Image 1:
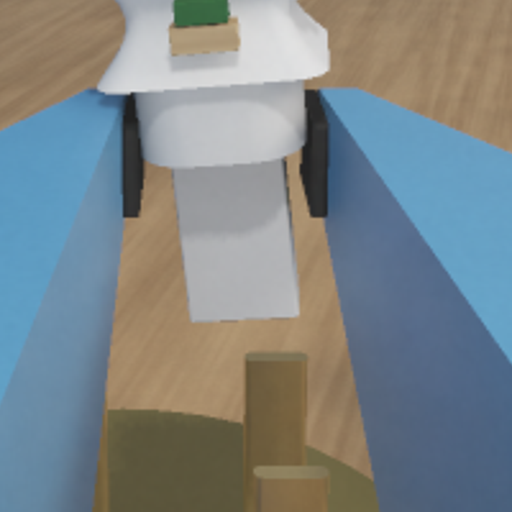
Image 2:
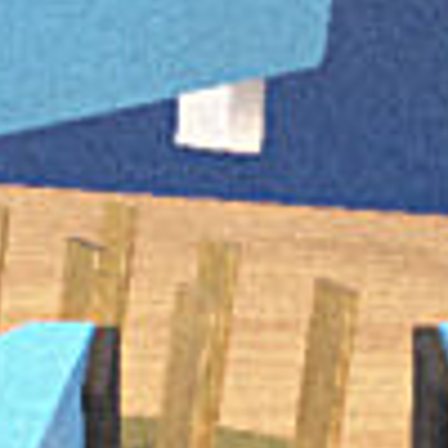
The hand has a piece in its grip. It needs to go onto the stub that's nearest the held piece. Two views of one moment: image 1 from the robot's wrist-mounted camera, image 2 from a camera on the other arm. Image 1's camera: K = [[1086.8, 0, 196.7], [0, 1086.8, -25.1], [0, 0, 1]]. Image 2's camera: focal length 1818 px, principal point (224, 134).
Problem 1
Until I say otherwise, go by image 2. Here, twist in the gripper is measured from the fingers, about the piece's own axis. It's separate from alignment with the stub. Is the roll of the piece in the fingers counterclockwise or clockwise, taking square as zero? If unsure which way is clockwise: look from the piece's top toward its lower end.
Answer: Clockwise
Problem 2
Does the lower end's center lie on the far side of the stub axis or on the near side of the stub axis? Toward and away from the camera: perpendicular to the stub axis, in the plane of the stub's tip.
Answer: Far side
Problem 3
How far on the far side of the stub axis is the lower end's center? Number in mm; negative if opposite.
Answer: 7.4
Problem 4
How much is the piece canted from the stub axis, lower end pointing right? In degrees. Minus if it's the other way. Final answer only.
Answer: 3.9
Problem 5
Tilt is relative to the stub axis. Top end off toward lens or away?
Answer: away
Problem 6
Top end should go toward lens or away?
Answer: toward
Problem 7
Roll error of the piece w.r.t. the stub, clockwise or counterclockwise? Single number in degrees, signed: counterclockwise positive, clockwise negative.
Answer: -5.8
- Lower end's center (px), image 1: (245, 308)
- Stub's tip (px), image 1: (291, 471)
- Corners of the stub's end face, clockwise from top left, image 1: (253, 465), (327, 465), (329, 478), (254, 478)
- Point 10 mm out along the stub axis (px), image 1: (292, 401)
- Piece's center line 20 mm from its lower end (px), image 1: (229, 162)
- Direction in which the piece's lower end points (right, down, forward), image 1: [0.11, 0.97, 0.20]
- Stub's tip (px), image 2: (199, 290)
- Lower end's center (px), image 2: (218, 148)
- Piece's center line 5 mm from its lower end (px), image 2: (220, 114)
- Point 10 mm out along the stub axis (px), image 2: (207, 224)
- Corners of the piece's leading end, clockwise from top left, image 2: (176, 144), (213, 145), (261, 152), (223, 150)
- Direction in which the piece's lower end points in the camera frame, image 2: [-0.06, 1.00, 0.04]
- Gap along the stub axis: 20.4 mm
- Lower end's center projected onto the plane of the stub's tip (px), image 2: (201, 280)
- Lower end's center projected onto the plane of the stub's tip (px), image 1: (244, 449)
